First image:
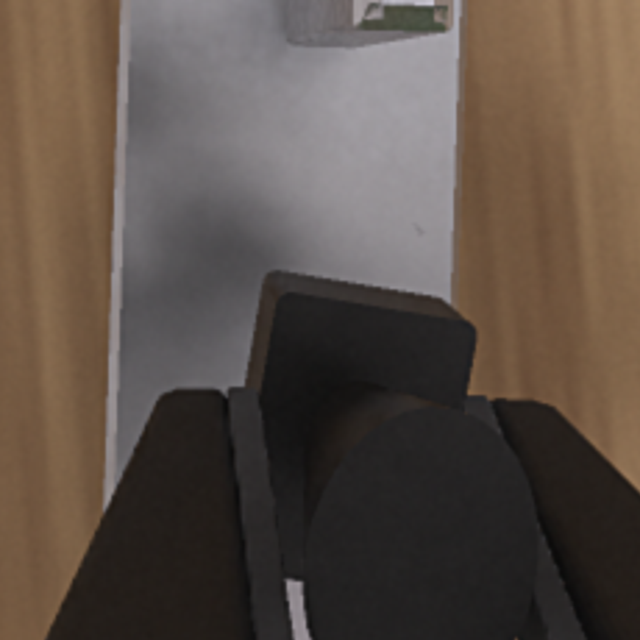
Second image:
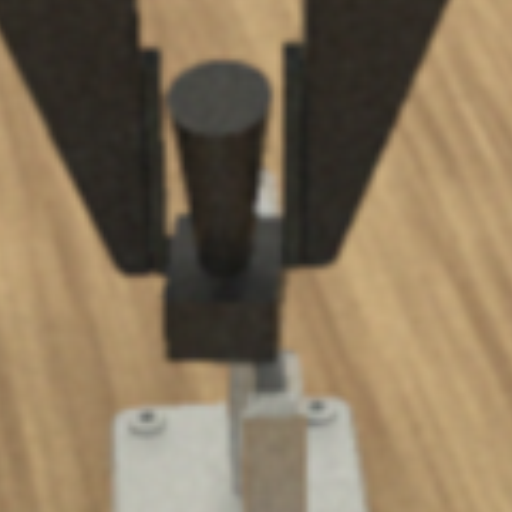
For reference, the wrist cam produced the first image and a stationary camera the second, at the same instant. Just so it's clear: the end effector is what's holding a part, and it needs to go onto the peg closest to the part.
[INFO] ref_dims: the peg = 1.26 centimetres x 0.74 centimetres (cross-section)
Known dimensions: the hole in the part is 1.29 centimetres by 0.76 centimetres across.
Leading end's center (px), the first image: [334, 412]
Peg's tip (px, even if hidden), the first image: [390, 556]
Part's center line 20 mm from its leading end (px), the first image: [383, 499]
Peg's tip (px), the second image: [270, 372]
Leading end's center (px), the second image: [227, 319]
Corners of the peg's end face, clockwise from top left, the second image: [243, 348], [291, 345], [298, 397], [248, 400]
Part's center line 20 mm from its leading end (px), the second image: [222, 178]
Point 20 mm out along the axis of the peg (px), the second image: [266, 225]
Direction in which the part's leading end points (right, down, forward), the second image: [-0.04, 0.81, 0.58]
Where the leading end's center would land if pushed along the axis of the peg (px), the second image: [227, 327]
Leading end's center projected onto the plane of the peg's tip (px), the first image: [332, 409]

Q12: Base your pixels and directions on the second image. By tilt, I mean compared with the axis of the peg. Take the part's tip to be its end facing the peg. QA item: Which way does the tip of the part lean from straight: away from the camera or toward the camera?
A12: The tip leans 3° away from the camera.

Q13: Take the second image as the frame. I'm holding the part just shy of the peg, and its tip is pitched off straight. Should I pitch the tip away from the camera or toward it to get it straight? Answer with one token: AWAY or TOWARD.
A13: TOWARD

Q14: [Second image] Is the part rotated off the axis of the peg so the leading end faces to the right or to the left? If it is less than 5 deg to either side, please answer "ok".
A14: ok

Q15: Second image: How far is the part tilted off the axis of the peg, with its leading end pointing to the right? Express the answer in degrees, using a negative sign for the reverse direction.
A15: 0

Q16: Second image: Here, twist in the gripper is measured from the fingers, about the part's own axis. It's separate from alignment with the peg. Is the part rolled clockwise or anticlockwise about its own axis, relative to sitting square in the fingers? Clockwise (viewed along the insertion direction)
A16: Clockwise

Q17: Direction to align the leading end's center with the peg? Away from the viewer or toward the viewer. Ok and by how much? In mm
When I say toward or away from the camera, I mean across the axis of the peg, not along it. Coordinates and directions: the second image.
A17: 10.2 mm toward

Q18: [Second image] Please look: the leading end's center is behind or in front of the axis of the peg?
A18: Behind

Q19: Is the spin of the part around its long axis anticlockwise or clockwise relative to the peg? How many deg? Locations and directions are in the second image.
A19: 8 deg clockwise

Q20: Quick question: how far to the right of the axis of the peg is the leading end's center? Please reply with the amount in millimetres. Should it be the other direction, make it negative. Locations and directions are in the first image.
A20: -4.2

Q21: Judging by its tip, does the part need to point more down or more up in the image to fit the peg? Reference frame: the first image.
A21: down

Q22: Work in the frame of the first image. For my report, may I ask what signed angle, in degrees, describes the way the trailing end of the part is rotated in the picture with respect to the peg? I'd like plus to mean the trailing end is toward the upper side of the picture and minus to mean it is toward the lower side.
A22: -3°
